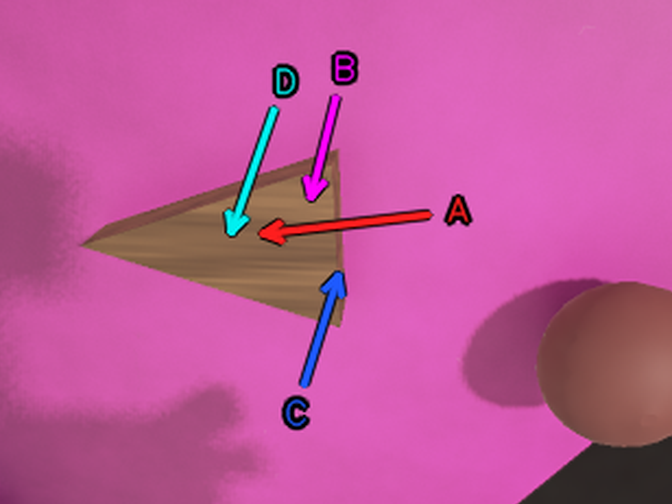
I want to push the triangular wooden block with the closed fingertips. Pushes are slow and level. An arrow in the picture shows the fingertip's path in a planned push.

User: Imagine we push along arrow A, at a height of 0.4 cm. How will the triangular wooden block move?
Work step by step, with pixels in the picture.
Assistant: The push goes from (428, 214) to (263, 233).
In the picture, it goes mostly left.
The center of mass is at (257, 240). Projected to the push's height, it's at (260, 235).
The push's line passes through the center of mass.
Pushing left, through the center of mass, slides it with almost no turn.
Answer: It slides along with almost no turn.
